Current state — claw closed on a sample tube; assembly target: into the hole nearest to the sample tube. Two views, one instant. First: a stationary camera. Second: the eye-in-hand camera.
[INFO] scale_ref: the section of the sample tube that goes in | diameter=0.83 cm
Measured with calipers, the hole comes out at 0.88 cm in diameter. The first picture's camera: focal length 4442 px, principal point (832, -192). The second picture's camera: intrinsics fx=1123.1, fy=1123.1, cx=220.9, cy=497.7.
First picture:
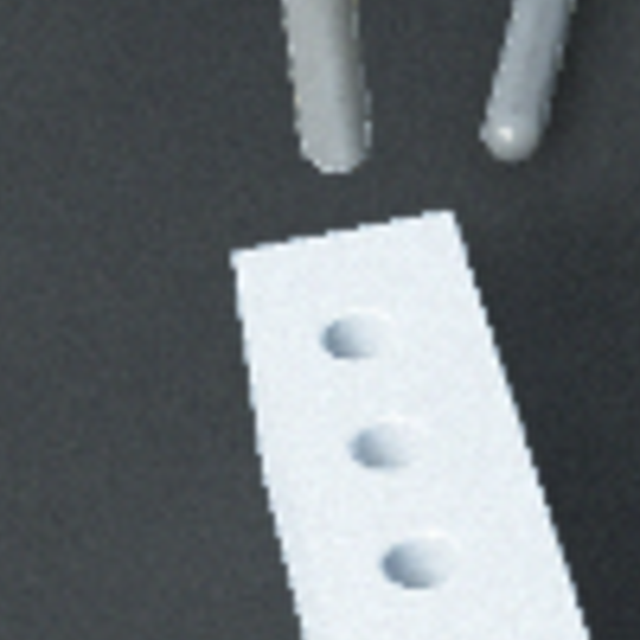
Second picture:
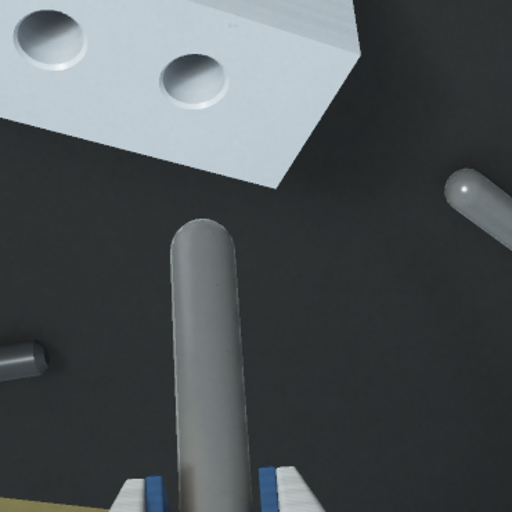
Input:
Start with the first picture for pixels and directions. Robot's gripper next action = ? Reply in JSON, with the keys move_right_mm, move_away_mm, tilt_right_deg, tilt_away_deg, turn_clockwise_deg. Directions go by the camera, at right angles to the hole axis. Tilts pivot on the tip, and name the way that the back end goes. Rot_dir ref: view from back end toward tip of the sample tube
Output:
{"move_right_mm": -0.2, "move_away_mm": 0.0, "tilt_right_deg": 0, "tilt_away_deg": 0, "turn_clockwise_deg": 0}

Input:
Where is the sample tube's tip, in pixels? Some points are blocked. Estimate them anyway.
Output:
(339, 165)

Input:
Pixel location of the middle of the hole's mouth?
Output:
(357, 333)

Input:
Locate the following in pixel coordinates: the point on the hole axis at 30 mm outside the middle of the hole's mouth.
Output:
(334, 139)

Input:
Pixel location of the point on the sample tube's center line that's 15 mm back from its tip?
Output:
(326, 64)

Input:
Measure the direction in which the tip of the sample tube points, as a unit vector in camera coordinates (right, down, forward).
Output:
[0.03, 0.83, 0.56]

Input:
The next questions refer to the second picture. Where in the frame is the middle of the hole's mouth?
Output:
(194, 82)

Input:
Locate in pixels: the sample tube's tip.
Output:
(201, 227)

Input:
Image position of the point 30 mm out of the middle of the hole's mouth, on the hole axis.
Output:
(203, 250)

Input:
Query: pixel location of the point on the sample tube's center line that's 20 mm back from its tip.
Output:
(208, 355)

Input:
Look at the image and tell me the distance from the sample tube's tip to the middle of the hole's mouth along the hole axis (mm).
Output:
26.1

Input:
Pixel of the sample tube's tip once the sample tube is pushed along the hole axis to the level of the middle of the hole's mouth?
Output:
(193, 83)

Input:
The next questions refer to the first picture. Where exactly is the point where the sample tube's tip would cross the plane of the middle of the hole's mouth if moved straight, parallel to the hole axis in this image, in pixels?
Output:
(359, 333)
